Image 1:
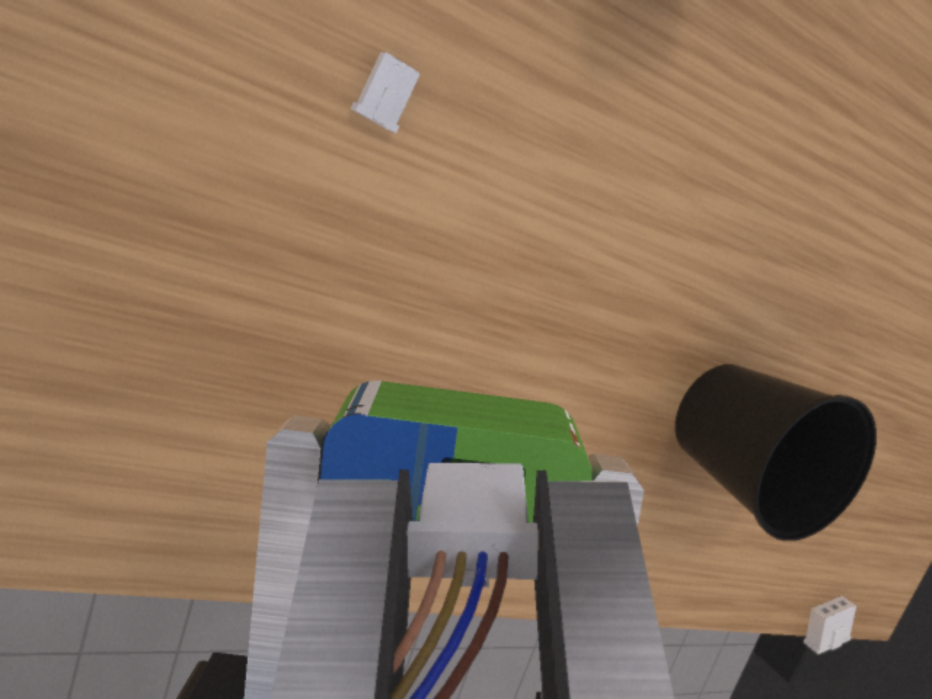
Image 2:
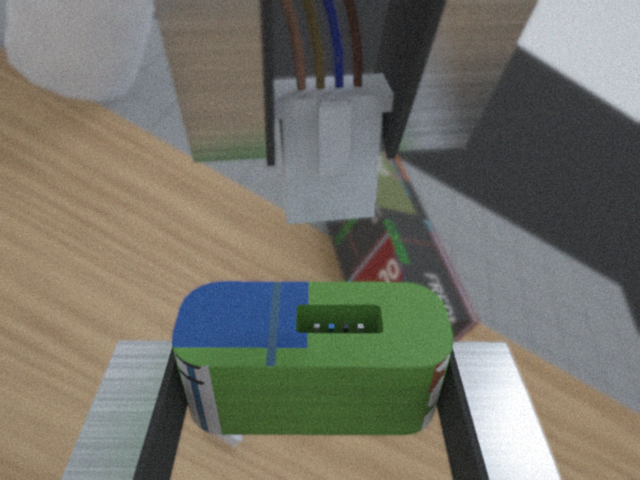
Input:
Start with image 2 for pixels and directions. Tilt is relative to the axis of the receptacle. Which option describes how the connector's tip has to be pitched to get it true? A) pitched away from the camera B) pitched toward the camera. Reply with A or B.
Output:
B
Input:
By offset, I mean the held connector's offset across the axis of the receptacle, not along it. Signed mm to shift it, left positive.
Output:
-2.0 mm
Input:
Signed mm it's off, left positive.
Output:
2.0 mm
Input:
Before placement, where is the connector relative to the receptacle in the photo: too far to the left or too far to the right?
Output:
It's too far to the left.
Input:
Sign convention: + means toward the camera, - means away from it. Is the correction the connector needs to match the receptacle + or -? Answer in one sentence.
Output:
The correction is +.
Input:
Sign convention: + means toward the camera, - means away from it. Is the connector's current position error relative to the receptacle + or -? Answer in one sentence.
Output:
The error is -.
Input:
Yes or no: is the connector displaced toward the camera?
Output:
No
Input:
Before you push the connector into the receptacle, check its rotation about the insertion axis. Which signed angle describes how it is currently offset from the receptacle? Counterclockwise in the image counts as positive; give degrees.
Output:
+7°
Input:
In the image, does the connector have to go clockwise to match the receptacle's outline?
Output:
Yes.
